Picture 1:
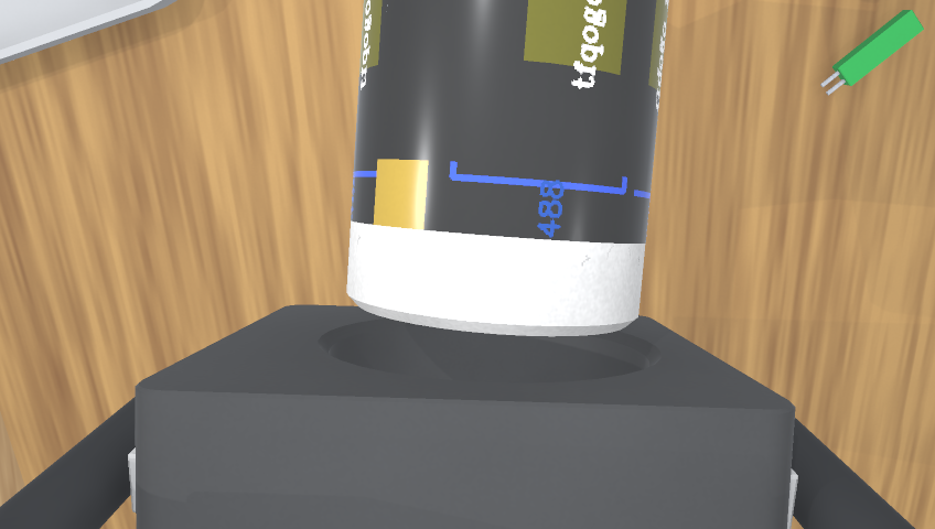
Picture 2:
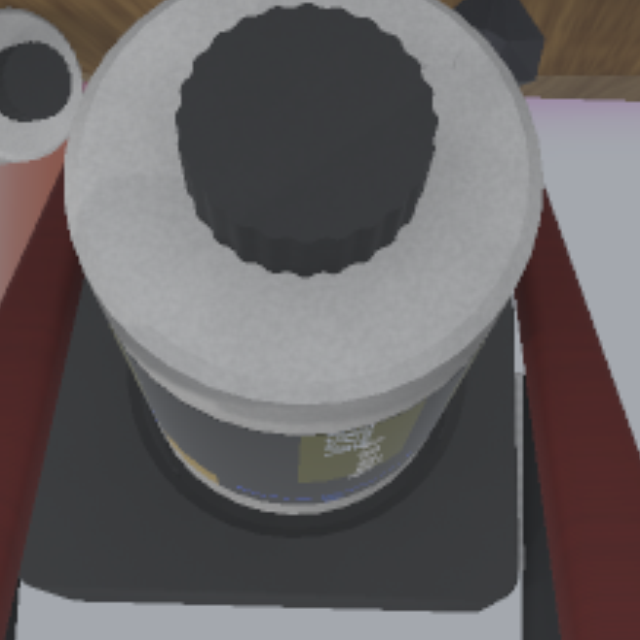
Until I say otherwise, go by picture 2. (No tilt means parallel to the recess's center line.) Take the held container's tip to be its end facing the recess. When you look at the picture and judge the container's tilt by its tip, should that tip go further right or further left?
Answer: The tip should go further right.

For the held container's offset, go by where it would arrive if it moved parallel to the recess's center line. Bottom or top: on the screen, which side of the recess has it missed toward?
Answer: bottom

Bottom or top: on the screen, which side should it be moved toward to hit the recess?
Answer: top
